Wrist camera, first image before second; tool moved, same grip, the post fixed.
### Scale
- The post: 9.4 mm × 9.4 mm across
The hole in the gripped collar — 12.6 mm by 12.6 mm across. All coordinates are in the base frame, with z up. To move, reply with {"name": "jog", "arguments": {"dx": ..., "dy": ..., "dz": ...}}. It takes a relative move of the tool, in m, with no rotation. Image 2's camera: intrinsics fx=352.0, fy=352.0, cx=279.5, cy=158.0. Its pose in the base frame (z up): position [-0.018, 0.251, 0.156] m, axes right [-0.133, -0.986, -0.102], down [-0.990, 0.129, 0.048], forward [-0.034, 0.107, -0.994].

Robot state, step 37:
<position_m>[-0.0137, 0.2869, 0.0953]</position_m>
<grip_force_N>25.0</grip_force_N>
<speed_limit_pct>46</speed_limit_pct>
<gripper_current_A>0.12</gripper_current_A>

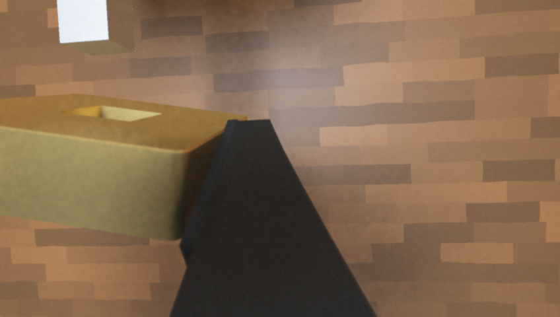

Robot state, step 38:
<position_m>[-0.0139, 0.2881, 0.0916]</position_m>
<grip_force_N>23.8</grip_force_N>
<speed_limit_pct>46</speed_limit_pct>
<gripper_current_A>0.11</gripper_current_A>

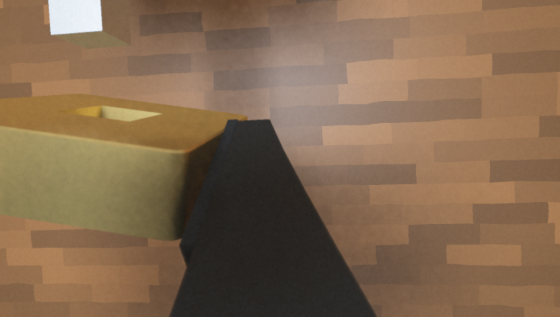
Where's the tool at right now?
[-0.0139, 0.2881, 0.0916]

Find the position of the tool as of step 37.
[-0.0137, 0.2869, 0.0953]

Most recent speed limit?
46%
